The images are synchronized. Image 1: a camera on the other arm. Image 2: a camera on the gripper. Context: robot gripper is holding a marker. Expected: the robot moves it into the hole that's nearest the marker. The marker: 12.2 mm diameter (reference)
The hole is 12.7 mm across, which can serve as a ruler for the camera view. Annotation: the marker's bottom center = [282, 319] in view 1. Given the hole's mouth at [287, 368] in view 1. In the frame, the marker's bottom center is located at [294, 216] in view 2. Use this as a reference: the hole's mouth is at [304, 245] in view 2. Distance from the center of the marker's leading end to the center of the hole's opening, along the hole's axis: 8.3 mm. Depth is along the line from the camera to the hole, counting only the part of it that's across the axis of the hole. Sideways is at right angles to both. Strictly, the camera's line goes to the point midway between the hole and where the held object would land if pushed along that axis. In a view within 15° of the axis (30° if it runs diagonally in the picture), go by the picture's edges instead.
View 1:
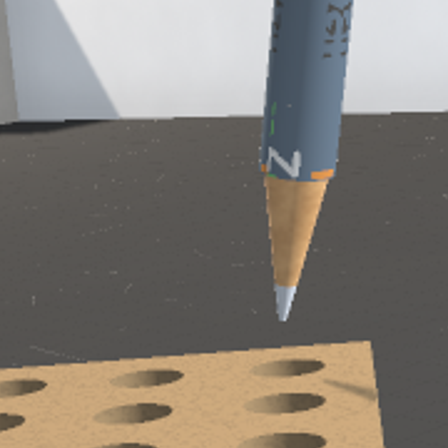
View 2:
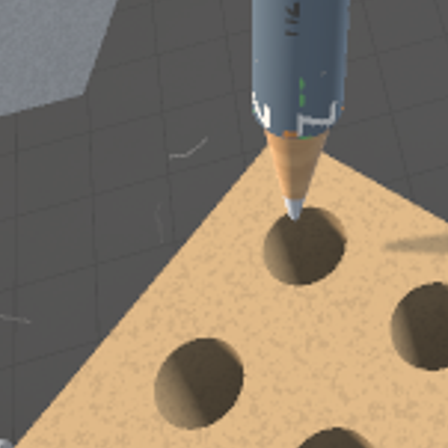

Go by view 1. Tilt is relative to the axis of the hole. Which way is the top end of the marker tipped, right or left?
It's tipped right.

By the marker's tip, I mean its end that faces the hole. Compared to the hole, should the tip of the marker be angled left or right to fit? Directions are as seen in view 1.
Right.

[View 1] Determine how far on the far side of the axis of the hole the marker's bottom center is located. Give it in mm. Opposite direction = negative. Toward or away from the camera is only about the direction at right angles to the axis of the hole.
-0.2

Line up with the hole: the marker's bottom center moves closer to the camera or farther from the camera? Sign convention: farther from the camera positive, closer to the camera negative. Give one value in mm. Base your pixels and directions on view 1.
0.2

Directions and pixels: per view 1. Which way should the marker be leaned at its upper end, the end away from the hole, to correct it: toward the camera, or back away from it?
Back away from it

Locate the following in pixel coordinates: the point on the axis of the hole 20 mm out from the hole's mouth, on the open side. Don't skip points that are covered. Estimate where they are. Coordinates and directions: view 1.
[277, 250]

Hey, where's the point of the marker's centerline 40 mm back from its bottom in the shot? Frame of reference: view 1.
[305, 82]

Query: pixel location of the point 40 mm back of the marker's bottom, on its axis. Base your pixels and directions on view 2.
[299, 27]

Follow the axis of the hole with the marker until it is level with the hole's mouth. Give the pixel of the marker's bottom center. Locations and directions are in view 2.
[304, 246]

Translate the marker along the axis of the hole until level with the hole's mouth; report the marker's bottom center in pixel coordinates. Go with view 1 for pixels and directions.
[286, 368]
